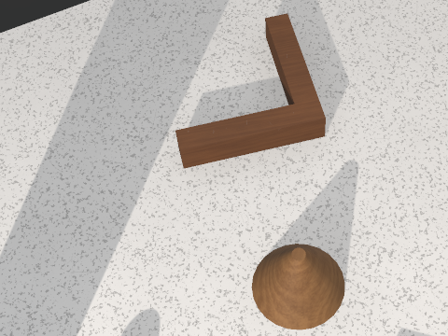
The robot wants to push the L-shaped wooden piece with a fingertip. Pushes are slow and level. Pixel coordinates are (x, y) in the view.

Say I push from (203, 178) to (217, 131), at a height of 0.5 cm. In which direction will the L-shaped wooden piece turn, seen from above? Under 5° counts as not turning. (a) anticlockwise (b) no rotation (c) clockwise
c
